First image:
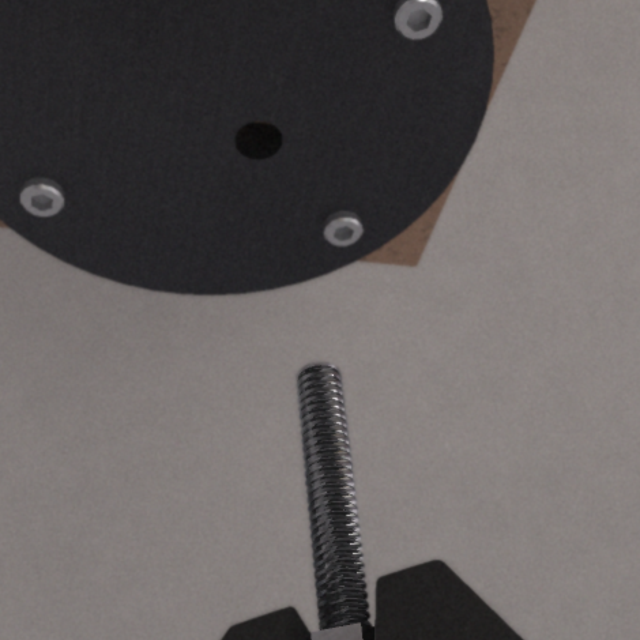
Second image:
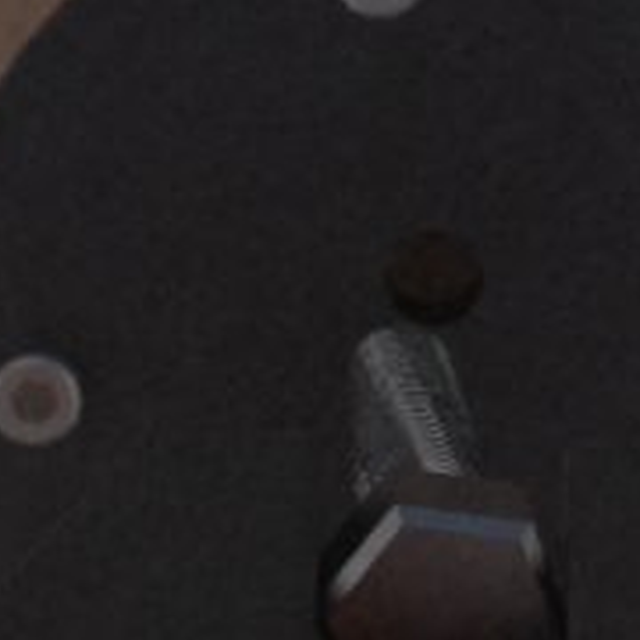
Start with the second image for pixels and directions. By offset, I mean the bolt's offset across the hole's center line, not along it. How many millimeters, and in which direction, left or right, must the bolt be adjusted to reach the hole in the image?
2.2 mm, right
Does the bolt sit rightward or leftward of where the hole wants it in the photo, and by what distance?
Leftward, 2.2 mm
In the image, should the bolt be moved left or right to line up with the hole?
Right
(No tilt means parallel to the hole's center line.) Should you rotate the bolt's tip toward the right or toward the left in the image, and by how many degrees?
Toward the right, 2°
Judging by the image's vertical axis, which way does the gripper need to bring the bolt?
Down
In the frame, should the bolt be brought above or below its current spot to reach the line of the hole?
Below
